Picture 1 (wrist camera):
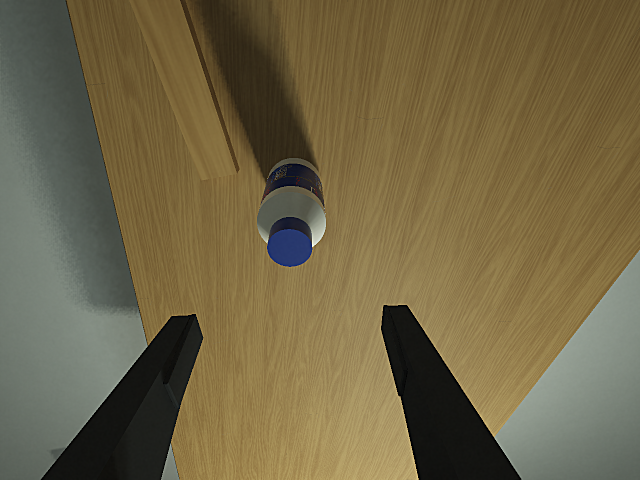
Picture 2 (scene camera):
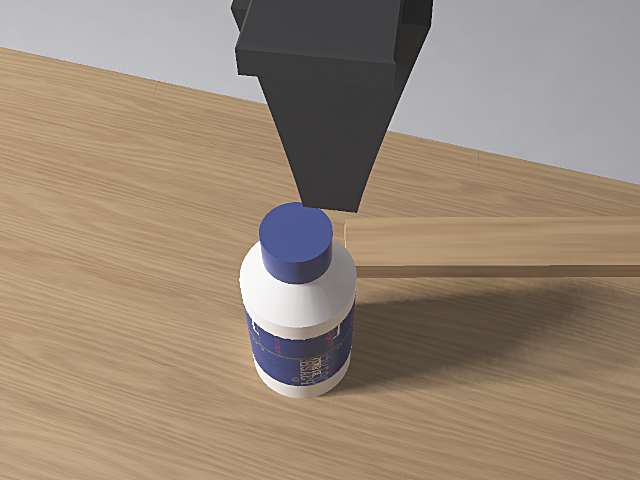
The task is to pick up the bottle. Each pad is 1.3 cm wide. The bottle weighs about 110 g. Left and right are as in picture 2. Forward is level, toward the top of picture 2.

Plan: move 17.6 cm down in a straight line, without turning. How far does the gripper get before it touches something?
About 14.0 cm
